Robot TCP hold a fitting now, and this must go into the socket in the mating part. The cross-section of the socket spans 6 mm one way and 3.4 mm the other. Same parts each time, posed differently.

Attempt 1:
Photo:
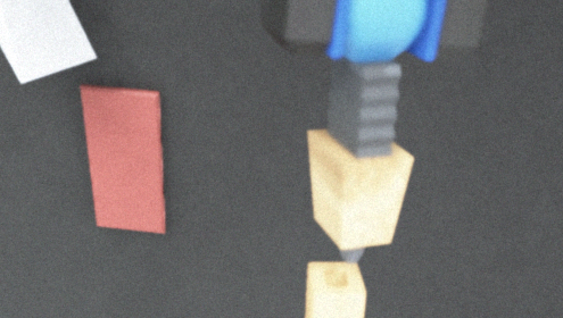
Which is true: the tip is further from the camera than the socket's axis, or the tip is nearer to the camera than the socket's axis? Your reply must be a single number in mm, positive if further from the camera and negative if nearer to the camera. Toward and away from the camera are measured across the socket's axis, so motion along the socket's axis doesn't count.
-0.8
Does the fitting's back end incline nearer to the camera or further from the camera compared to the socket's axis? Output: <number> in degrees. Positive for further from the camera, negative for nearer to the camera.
-1
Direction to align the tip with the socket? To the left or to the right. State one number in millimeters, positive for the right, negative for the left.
-1.7
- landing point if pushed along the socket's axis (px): [347, 280]
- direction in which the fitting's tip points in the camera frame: [0.00, 0.87, 0.49]

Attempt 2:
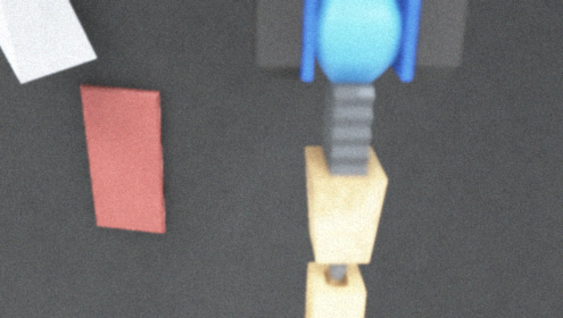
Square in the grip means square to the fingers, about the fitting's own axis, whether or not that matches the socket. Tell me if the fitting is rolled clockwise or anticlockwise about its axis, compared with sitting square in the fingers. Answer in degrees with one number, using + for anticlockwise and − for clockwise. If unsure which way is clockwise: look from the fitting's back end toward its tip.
0
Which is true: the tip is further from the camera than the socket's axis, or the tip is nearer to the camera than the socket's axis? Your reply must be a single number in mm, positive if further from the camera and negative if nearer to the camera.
0.0
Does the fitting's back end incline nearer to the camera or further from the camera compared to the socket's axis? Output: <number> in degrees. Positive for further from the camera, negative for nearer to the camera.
0
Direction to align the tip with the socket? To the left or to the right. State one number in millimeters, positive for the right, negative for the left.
0.0
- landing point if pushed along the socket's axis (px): [336, 277]
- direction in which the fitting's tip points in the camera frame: [0.00, 0.89, 0.46]

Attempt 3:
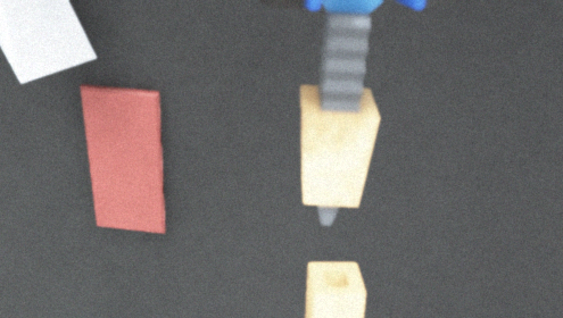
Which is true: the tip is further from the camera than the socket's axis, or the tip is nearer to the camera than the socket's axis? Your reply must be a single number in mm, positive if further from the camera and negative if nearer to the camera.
-0.3
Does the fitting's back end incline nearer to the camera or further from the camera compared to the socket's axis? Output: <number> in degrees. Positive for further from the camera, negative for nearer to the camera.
-1
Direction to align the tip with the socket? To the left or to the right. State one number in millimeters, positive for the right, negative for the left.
2.1
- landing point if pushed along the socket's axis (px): [322, 277]
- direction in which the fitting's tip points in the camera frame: [-0.04, 0.88, 0.48]
